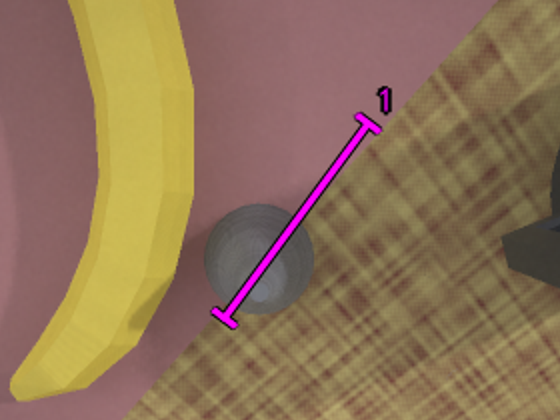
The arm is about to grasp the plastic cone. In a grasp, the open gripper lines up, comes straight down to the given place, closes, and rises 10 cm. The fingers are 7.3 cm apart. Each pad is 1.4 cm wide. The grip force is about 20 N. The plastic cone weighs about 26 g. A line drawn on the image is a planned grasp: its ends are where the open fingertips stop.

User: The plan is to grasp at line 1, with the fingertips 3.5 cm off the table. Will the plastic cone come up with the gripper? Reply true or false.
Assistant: true
